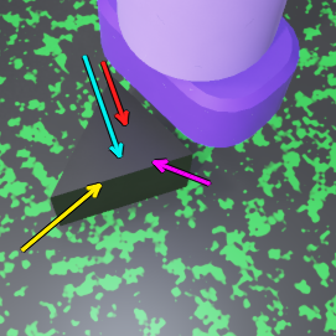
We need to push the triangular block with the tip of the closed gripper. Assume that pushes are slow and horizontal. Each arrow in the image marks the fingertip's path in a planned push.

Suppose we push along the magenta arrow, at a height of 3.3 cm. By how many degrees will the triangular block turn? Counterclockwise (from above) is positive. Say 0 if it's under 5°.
25
